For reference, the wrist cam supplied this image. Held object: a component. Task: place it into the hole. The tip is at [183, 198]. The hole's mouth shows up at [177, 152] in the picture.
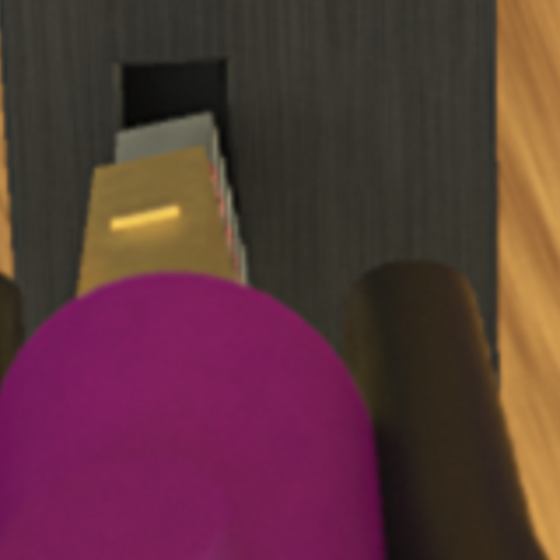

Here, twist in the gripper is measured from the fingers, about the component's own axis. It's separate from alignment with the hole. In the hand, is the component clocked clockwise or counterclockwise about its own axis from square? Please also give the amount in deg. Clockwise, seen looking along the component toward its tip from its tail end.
13 degrees counterclockwise
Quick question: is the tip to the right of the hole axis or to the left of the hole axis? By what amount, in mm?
0.1 mm right
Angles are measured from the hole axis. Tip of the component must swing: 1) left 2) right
1
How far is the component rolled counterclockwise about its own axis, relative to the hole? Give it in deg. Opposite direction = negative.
11
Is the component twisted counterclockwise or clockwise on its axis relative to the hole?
counterclockwise
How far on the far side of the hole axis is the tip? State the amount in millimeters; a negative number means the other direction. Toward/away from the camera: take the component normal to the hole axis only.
3.1
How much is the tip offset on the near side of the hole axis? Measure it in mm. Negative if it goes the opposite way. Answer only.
-3.1
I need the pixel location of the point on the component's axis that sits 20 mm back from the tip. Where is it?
[183, 354]
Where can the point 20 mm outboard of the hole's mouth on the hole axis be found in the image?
[192, 297]
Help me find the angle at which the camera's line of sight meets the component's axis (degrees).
24
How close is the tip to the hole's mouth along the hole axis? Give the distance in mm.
0.3 mm
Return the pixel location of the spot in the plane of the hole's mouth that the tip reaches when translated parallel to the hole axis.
[183, 196]
